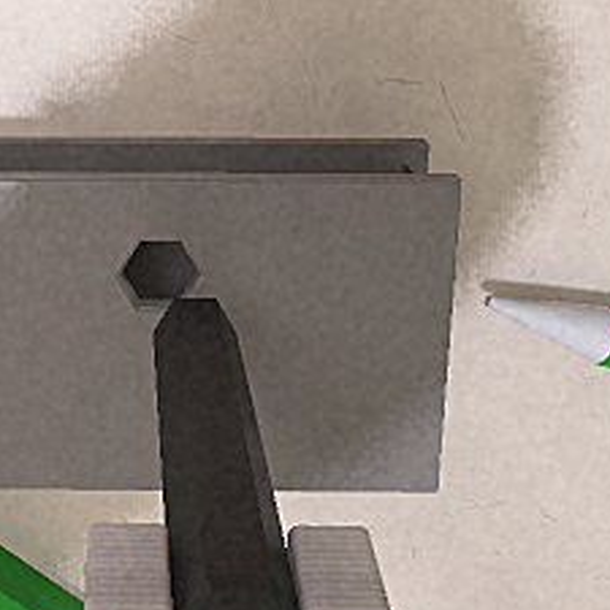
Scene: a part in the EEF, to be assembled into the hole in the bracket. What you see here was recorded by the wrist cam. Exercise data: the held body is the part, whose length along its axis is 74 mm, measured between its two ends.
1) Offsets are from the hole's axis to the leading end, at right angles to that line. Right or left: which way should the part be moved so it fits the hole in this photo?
left
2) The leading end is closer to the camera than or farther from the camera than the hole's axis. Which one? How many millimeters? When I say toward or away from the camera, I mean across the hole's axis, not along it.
Farther, 5.3 mm
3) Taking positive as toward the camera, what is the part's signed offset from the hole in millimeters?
-5.3 mm
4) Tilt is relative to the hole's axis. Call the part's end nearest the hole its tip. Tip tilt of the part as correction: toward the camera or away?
As correction, the tip should be tilted 2° toward the camera.
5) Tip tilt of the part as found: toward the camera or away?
As found, the tip is tilted 2° away from the camera.
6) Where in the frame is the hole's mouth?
[160, 276]
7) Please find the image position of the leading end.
[194, 329]
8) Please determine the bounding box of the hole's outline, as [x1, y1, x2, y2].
[122, 243, 198, 309]
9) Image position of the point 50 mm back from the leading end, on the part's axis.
[219, 499]
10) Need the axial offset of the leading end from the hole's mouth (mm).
11.6 mm
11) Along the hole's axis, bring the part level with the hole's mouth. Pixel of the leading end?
[190, 300]
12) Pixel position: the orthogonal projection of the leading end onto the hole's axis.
[162, 304]
